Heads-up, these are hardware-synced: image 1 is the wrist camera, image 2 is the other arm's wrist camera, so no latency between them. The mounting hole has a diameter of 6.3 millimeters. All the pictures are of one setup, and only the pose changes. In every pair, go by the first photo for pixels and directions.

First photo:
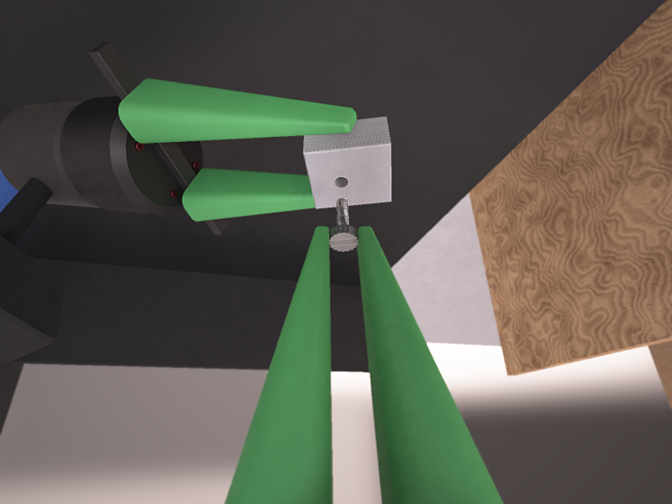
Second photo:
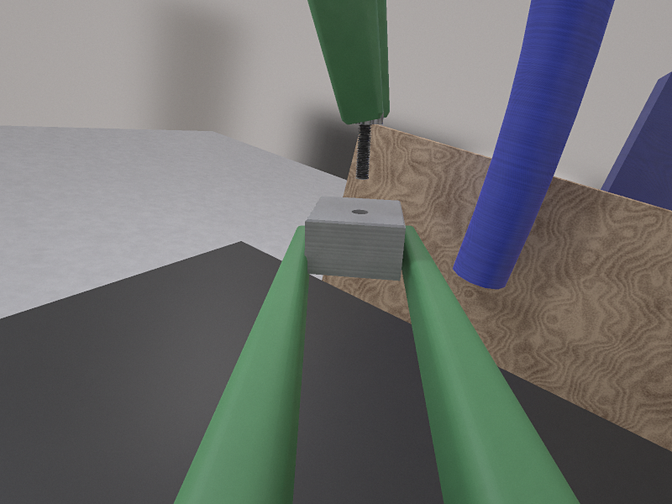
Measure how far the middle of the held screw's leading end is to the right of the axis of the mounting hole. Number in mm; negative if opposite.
0.0
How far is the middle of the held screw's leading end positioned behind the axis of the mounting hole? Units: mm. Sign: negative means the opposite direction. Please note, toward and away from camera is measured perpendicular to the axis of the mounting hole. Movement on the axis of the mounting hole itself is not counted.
0.0
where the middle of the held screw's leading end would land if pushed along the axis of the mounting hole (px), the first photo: (341, 182)

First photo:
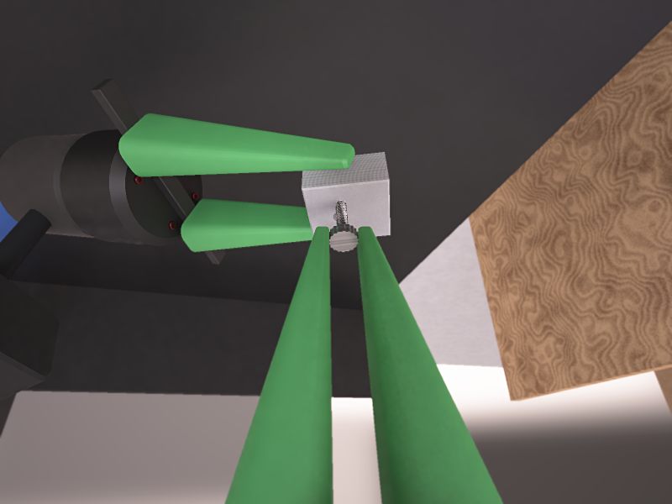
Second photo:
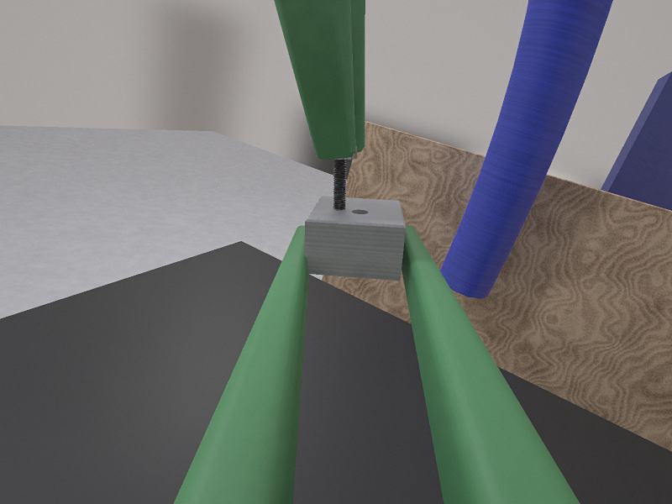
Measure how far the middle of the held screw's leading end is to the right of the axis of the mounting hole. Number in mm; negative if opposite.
0.6
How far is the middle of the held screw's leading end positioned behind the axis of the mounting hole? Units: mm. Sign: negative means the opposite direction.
-7.9
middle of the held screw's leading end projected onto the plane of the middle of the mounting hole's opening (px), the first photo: (340, 203)

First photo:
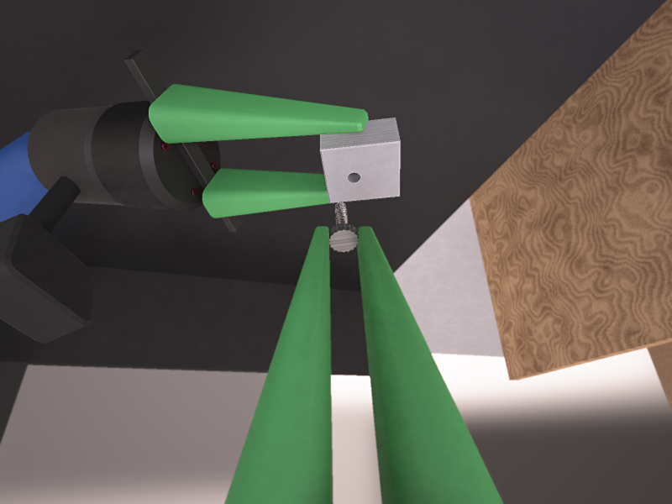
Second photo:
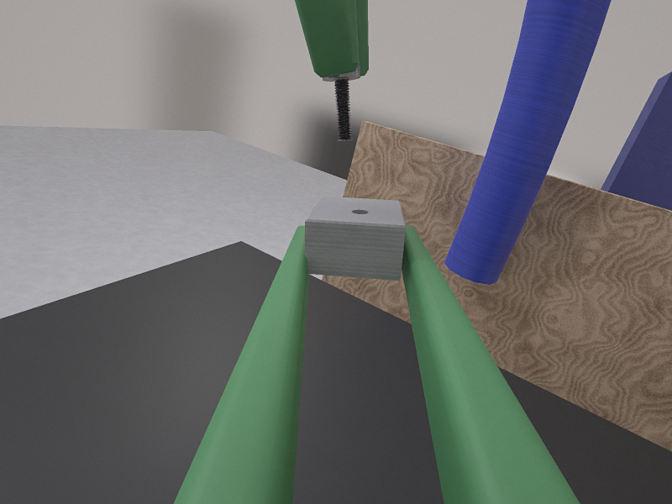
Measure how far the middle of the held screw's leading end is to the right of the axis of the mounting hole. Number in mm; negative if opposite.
-7.0
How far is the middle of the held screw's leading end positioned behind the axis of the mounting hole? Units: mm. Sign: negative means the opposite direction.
-5.7
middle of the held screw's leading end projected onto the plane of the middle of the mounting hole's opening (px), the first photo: (339, 169)

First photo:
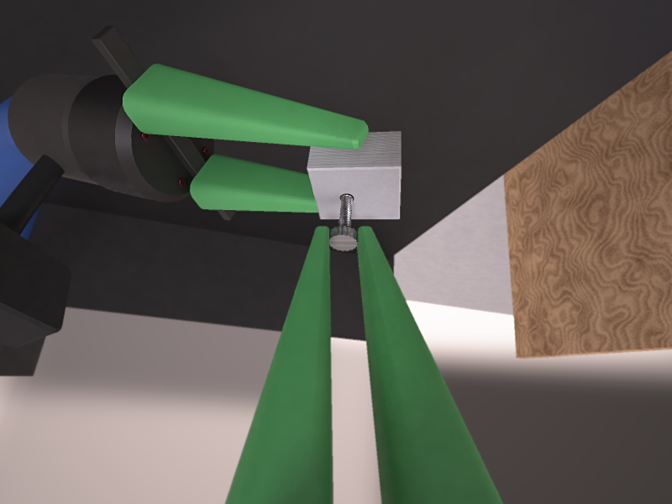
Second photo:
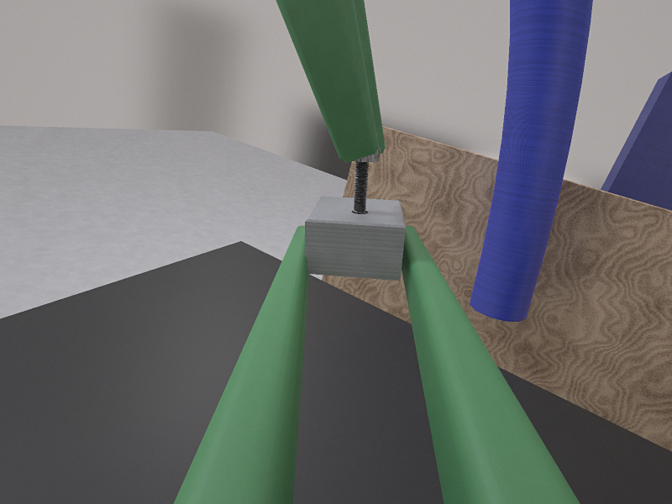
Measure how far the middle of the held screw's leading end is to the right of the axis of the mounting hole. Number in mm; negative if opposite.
0.1
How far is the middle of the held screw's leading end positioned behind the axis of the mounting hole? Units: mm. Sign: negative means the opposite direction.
-0.3
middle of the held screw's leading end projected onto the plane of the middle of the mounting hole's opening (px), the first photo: (347, 197)

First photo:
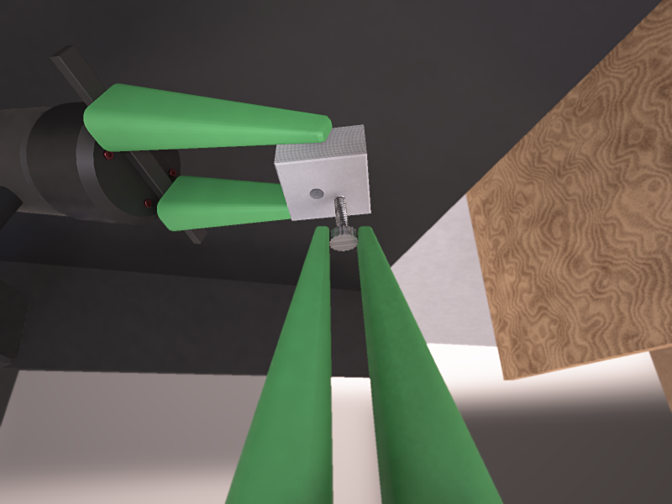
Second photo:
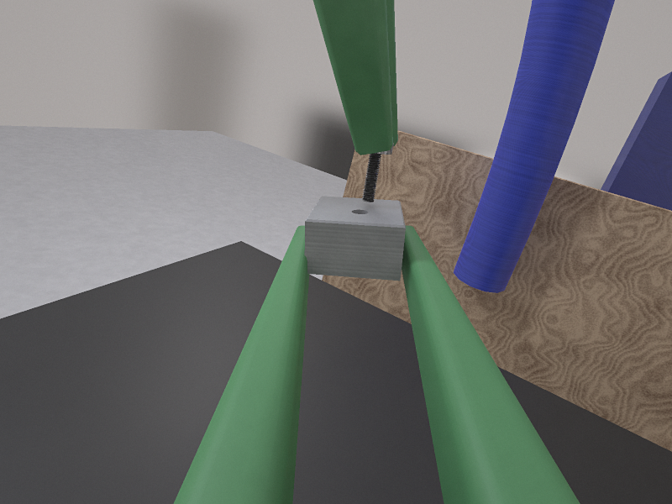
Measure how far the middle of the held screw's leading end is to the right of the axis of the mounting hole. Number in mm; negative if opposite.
10.0
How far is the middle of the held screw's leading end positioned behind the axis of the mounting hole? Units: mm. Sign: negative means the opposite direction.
1.2
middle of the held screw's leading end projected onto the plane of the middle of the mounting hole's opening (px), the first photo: (339, 195)

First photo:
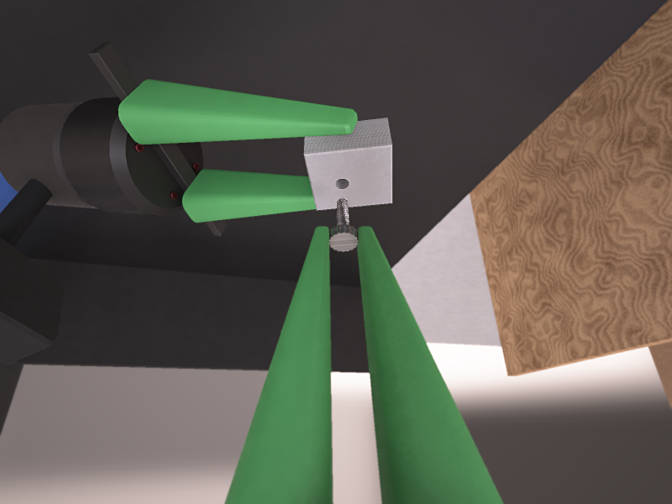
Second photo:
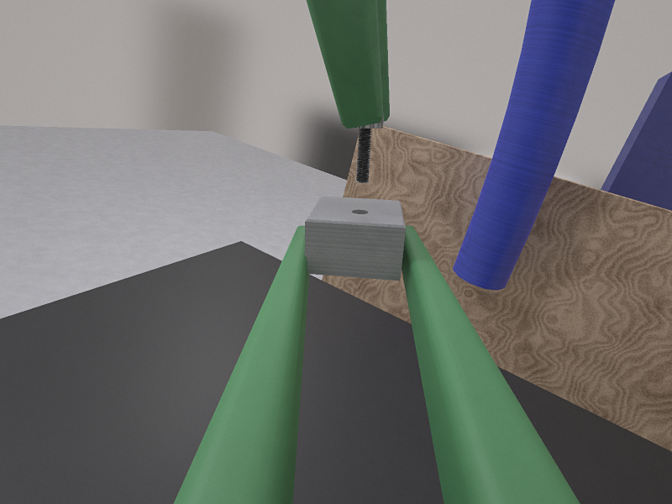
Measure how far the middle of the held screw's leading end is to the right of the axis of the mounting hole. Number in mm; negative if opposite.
-0.2
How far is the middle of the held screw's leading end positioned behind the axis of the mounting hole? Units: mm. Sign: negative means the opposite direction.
0.1
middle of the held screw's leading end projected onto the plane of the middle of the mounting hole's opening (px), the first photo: (341, 184)
